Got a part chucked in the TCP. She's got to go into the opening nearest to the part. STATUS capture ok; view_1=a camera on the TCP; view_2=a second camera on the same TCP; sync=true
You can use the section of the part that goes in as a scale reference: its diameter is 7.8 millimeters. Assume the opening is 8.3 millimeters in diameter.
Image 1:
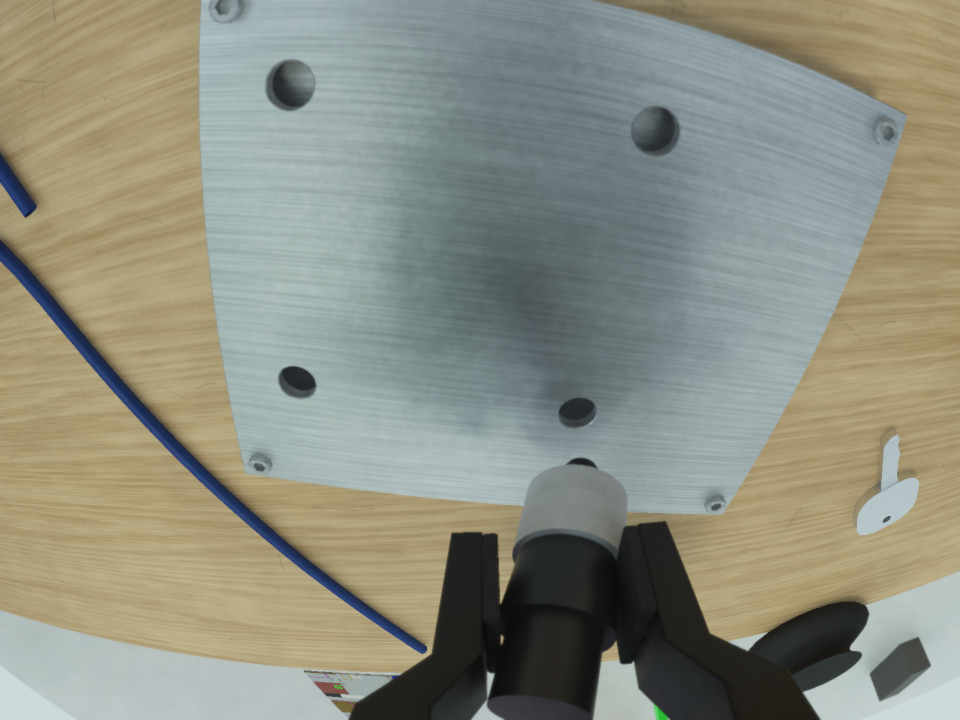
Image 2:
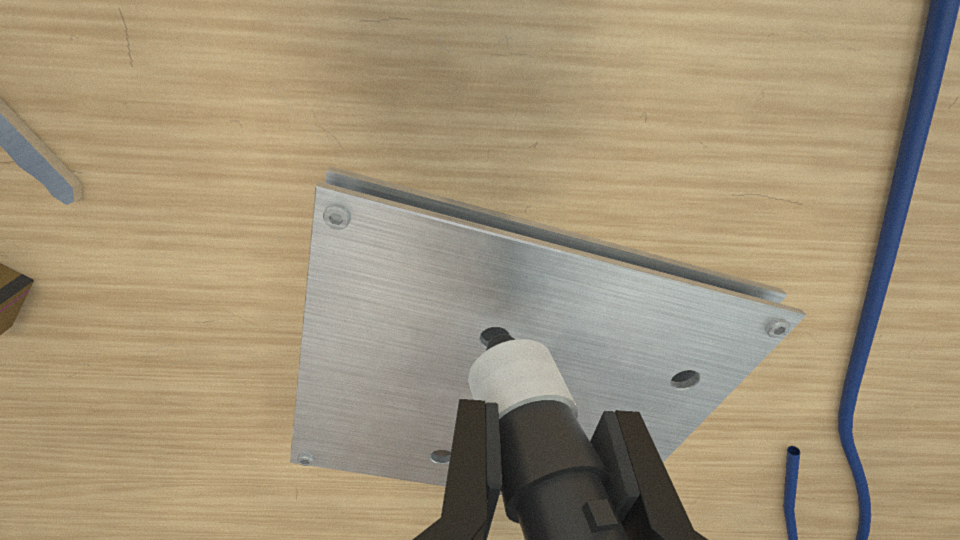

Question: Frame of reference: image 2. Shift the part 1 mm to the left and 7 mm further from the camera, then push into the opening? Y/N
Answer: No. Tilt the part's back end 13.3° to the left and 2.5° nearer to the camera, pivoting on its tip. Then make that move, and guide it straight in.
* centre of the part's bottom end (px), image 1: (581, 468)
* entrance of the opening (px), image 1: (577, 413)
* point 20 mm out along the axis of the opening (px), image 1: (592, 483)
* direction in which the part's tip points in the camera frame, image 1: [0.23, -0.57, 0.79]
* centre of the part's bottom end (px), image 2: (500, 343)
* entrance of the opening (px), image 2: (495, 338)
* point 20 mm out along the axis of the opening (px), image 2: (498, 398)
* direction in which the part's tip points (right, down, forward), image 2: [-0.24, -0.58, 0.78]
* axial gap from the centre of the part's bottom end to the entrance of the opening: 9 mm
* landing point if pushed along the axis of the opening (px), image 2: (498, 318)
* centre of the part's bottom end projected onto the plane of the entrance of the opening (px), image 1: (575, 438)
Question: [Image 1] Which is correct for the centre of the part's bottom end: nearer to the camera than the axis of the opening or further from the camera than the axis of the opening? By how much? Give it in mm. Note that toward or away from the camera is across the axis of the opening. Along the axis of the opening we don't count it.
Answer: further, 7 mm
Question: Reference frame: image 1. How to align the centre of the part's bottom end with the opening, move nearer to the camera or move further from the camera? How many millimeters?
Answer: nearer, 7 mm
